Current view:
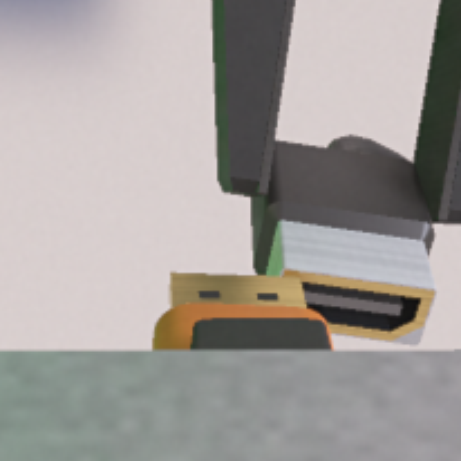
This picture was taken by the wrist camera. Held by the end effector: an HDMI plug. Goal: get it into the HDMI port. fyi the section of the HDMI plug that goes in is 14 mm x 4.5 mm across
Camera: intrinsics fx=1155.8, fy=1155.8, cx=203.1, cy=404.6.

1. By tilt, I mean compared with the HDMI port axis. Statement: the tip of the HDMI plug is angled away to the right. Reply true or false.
false
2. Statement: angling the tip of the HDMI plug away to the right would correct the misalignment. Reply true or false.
true
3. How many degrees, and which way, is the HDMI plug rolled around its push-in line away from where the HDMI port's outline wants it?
4° counterclockwise.
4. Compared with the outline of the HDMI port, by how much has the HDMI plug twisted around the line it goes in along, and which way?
Anticlockwise, 4°.
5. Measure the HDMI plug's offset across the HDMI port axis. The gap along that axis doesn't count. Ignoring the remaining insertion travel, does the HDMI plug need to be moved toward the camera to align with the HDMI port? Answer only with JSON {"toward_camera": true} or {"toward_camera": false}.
{"toward_camera": false}
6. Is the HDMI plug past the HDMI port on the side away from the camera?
No
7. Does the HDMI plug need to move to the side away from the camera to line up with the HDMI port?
Yes
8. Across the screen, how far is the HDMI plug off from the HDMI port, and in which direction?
12.8 mm to the left
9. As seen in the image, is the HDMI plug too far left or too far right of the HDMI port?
Too far left
